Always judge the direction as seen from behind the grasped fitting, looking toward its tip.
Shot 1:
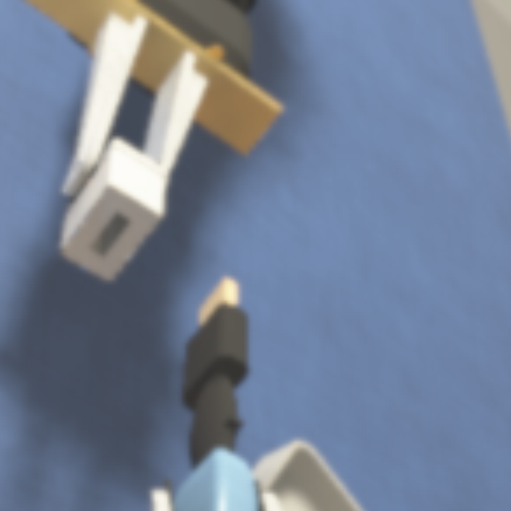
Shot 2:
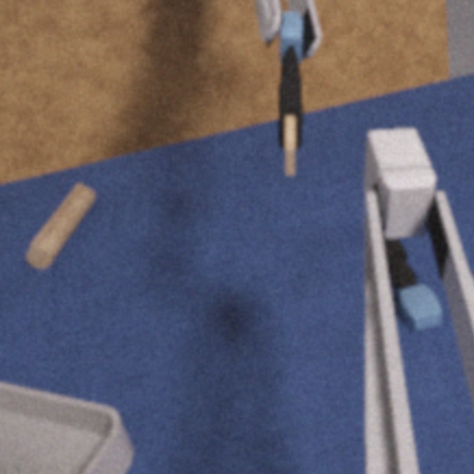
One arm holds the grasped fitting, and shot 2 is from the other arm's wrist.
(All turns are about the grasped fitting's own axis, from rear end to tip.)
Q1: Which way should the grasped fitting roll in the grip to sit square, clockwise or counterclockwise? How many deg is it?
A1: Counterclockwise, 29°
